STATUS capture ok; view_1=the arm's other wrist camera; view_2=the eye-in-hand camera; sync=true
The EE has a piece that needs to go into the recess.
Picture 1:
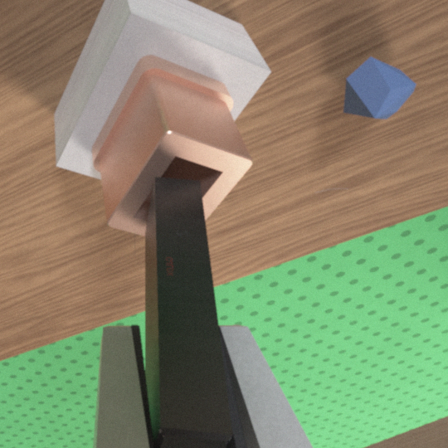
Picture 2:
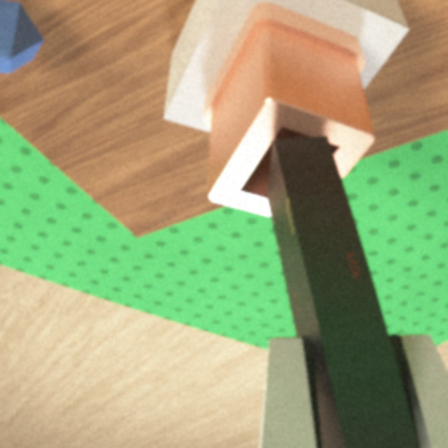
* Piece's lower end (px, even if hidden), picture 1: (171, 206)
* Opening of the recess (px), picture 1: (176, 195)
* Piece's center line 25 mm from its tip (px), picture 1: (174, 270)
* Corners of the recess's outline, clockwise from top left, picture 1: (175, 156), (223, 172), (177, 229), (133, 217)
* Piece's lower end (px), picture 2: (294, 165)
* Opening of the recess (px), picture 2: (287, 169)
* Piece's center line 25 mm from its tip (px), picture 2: (319, 257)
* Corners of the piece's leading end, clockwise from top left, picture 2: (276, 139), (322, 135), (311, 189), (269, 193)
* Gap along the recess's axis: 1.3 mm
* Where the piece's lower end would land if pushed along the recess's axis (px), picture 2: (294, 161)
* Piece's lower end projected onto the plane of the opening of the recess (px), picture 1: (170, 202)
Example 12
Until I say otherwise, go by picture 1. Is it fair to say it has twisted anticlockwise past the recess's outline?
Yes
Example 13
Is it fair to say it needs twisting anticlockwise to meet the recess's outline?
No
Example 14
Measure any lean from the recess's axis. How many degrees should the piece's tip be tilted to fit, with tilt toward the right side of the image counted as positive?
-7°
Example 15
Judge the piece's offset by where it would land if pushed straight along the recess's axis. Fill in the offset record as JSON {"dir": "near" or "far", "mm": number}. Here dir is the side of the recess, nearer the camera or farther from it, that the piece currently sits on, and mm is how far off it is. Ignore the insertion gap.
{"dir": "far", "mm": 2.2}
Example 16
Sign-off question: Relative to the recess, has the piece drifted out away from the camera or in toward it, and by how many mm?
Out away from the camera, 2.2 mm
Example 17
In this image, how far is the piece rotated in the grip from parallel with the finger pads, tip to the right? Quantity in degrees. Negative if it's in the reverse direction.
7
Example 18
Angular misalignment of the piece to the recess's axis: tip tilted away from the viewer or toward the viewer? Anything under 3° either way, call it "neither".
Away
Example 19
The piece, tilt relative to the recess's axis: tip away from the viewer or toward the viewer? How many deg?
Away, 5°
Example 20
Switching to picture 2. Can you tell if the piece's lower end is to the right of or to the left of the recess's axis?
Right
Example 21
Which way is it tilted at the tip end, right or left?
left
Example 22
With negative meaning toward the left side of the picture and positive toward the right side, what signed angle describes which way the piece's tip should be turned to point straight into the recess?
+8°
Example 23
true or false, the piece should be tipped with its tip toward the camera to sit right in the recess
false
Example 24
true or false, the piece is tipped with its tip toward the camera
true
